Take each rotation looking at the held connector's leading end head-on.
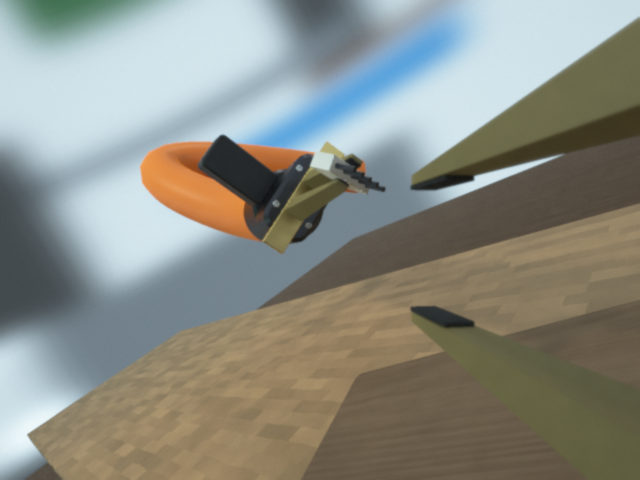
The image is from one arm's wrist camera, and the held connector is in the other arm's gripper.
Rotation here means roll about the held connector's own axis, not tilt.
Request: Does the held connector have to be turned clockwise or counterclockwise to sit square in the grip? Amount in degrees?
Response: 16° clockwise
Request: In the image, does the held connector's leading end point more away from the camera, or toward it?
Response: toward
